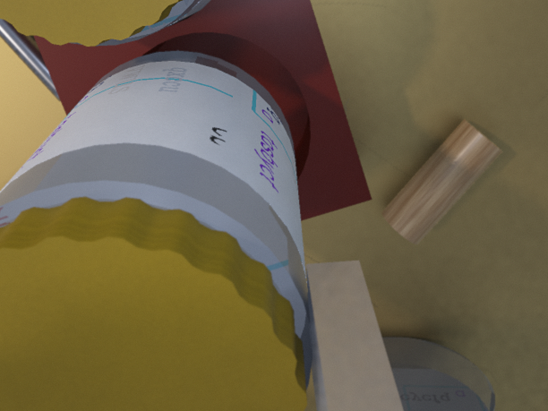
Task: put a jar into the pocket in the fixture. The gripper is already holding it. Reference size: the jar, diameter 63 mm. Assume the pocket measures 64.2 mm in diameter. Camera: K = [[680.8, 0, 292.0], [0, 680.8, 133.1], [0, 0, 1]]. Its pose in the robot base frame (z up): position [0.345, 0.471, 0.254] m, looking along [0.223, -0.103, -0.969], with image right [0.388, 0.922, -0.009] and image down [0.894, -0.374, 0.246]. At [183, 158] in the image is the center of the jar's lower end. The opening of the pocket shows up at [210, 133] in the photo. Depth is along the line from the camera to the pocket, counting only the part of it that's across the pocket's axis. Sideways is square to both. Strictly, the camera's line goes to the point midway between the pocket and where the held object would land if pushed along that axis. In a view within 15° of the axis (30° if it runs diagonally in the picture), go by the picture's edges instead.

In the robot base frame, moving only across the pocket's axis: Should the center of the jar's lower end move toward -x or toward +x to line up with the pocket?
+x
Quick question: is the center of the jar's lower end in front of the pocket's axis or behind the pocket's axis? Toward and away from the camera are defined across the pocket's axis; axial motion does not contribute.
behind
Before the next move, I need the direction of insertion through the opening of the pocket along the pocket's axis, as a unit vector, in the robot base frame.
[0.00, 0.00, -1.00]
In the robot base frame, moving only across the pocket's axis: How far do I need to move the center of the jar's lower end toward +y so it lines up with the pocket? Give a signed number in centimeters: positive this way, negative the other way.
0.45
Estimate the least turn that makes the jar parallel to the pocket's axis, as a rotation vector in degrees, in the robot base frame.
[0, -6, 0]
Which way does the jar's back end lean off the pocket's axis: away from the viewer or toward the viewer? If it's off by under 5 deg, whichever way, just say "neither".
neither
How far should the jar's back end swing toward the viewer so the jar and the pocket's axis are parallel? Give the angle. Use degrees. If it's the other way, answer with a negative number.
4
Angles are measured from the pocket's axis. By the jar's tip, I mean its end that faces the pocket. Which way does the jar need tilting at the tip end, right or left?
Right
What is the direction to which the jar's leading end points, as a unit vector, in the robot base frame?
[-0.11, 0.00, -0.99]
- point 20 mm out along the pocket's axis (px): [201, 150]
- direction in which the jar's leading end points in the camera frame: [-0.03, -0.34, 0.94]
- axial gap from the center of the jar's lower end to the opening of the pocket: 2.50 cm
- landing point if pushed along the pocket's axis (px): [196, 136]
